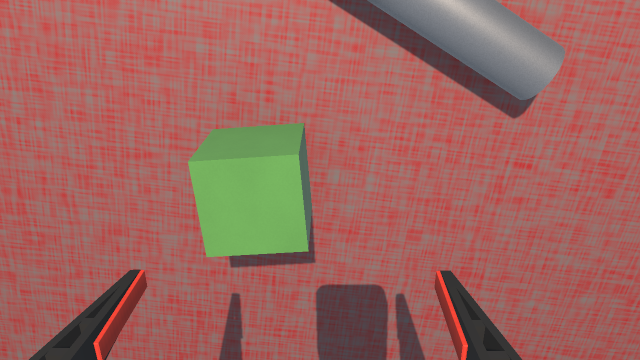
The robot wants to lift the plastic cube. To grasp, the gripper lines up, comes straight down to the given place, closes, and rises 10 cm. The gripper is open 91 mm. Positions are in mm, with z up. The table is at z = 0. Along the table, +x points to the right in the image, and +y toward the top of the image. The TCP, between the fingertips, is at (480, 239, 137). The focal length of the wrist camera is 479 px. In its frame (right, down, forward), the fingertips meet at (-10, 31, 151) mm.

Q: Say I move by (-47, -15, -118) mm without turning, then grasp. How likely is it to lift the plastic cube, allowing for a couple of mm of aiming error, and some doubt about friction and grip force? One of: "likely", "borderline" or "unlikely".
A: borderline
